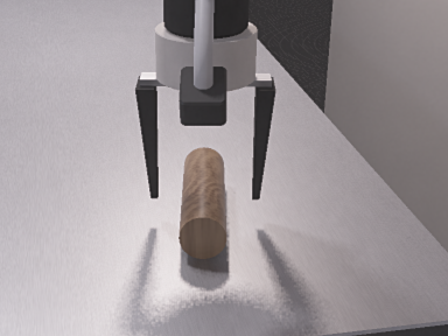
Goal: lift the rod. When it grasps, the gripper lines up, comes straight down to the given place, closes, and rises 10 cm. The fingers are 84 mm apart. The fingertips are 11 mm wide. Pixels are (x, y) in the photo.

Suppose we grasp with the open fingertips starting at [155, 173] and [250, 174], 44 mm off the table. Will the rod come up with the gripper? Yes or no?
No
